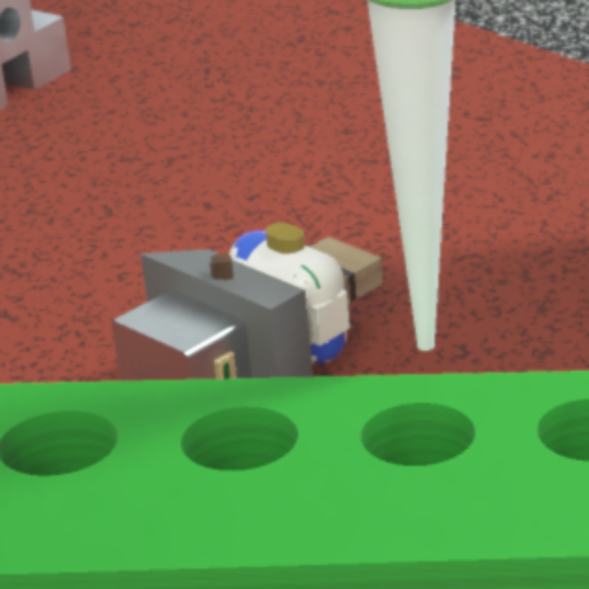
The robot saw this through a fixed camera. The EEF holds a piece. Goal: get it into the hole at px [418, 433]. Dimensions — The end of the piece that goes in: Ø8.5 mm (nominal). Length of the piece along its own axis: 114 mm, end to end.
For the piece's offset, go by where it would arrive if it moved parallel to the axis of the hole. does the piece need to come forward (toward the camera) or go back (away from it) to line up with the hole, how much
forward, 15 mm
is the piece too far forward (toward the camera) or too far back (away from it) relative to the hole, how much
too far back, 15 mm
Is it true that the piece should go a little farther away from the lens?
No
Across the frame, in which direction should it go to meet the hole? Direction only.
left
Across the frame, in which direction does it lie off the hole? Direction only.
right
